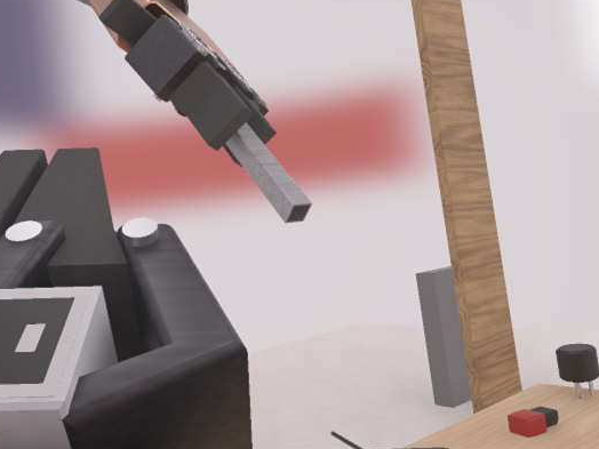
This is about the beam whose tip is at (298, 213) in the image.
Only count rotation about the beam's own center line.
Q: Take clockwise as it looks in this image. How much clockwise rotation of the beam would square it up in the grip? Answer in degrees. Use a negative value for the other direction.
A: 30
